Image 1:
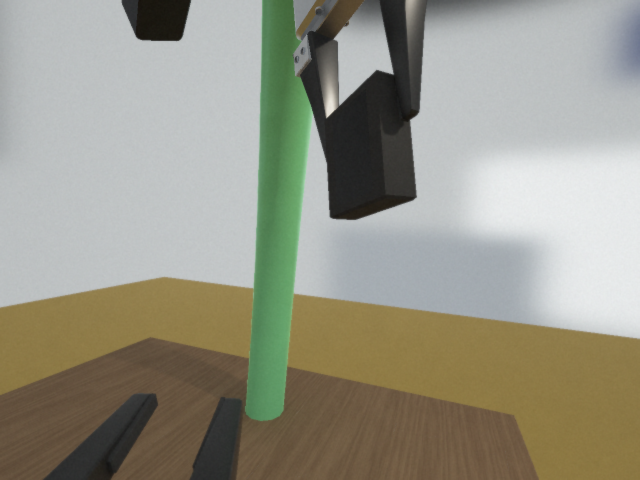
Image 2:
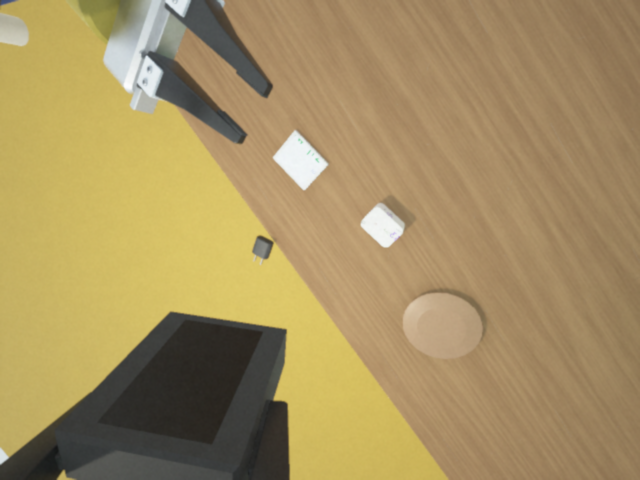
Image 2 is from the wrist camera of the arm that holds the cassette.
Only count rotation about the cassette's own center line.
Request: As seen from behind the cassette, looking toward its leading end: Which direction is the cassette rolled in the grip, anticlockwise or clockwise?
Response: Clockwise
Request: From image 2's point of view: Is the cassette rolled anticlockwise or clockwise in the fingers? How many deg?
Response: Clockwise, 5°
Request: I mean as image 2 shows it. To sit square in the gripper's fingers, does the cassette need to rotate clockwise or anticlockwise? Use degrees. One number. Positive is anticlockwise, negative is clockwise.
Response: +5
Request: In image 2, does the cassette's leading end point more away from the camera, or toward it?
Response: Away
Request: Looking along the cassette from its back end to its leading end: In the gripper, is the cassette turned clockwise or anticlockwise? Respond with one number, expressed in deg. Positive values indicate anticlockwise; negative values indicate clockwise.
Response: -5
